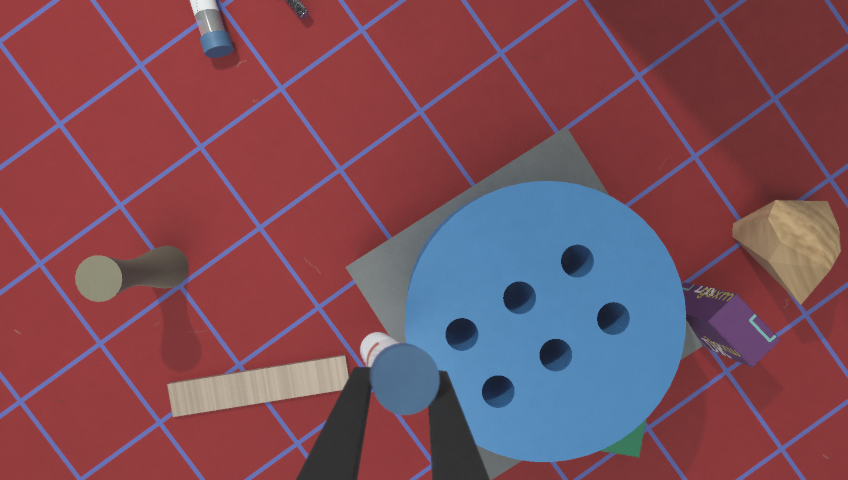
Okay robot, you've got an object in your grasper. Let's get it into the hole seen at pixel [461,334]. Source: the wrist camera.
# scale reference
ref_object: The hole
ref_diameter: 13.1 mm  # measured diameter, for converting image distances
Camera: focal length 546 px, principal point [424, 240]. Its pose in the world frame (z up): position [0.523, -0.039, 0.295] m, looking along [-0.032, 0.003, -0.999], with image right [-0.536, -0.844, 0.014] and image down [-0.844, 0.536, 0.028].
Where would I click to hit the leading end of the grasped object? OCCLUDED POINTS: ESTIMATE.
[377, 349]
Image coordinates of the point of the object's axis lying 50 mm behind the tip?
[392, 365]
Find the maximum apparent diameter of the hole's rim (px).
33 px
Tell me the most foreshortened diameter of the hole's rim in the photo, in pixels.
33 px
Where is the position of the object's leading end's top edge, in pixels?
[377, 333]
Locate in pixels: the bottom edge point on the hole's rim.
[461, 350]
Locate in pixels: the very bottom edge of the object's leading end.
[377, 365]
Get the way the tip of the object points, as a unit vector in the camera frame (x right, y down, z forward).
[-0.17, 0.11, 0.98]
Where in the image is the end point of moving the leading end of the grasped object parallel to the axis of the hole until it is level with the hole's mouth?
[381, 336]
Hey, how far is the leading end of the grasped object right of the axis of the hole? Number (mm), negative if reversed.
-31.9
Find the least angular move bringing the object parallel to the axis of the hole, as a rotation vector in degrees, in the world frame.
[-12, -2, 0]
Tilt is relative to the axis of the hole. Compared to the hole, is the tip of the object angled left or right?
Left.
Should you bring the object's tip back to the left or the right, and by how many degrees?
The right, 8.7°
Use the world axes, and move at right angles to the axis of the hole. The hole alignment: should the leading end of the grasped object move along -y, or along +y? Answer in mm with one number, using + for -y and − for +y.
27.3
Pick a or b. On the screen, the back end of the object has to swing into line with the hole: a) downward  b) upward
a
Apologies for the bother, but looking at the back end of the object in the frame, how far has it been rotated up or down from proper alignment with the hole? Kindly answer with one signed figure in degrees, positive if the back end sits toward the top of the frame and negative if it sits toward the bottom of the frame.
+7.9°
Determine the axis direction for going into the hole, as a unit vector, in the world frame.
[0.00, 0.00, -1.00]
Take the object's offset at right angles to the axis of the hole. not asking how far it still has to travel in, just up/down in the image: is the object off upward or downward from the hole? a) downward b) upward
a
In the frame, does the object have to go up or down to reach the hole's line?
It has to go up in the frame.
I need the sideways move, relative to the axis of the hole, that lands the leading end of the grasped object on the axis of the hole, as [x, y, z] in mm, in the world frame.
[-16.6, -27.3, 0.0]
